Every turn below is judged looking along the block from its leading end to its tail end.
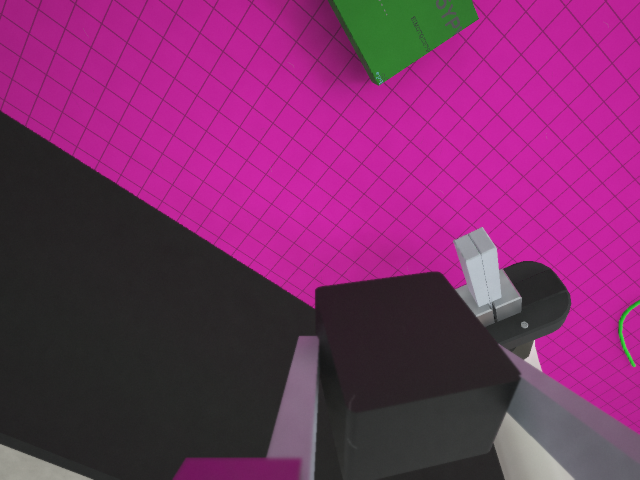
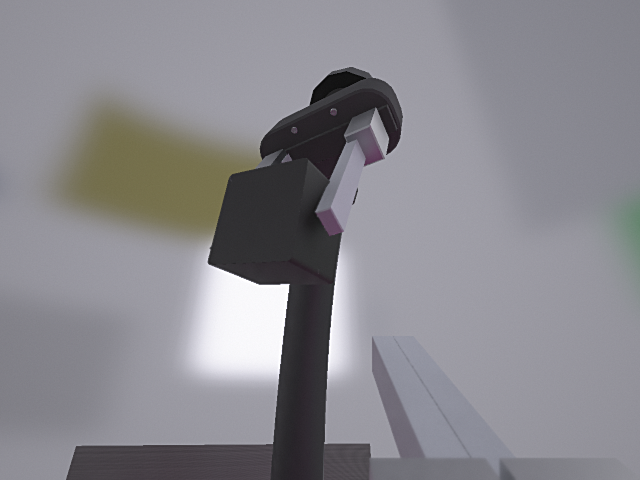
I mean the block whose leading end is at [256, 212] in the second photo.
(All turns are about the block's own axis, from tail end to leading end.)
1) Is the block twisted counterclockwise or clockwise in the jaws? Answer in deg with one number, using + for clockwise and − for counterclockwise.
12
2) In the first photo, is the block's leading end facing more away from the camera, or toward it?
Away
